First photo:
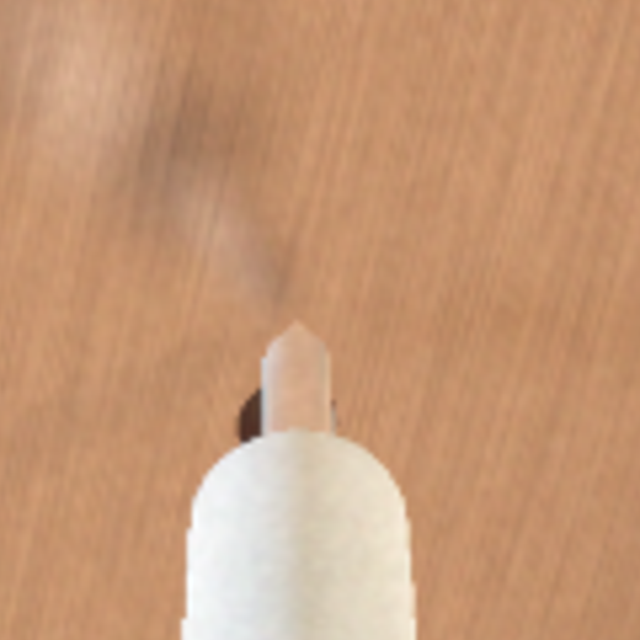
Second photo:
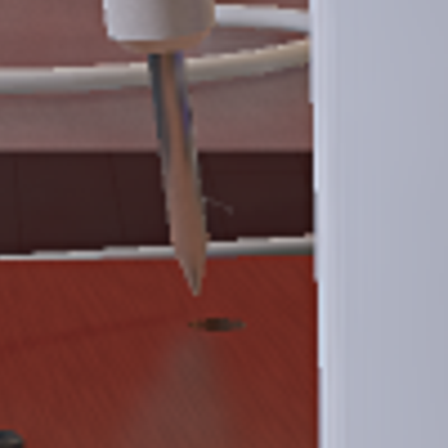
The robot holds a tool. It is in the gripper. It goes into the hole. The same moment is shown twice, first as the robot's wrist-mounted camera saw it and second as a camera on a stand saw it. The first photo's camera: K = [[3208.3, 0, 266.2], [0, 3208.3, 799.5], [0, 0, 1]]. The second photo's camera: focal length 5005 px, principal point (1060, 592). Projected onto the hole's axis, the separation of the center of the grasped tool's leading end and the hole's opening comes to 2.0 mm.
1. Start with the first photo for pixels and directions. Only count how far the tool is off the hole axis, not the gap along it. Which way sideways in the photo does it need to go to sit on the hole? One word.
left

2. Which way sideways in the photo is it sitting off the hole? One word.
right

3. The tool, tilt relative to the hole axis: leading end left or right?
right

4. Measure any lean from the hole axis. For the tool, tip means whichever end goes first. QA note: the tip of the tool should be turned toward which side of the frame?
Left

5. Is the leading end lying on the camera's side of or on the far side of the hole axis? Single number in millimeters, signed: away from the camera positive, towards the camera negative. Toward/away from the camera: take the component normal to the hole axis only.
-7.4
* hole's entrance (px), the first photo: (287, 425)
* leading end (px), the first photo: (297, 326)
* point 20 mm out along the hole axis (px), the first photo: (328, 546)
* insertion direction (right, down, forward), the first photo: [-0.13, -0.49, 0.87]
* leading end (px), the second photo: (196, 295)
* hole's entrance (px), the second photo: (217, 324)
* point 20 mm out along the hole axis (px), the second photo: (217, 157)
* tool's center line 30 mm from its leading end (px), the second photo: (164, 48)
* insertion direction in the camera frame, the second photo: [-0.04, 0.97, 0.25]
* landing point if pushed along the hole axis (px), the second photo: (196, 311)
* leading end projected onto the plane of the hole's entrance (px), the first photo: (293, 316)

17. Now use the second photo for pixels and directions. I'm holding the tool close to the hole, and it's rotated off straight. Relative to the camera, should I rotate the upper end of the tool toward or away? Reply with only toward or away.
away

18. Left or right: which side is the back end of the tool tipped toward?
Left

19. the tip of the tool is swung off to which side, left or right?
right
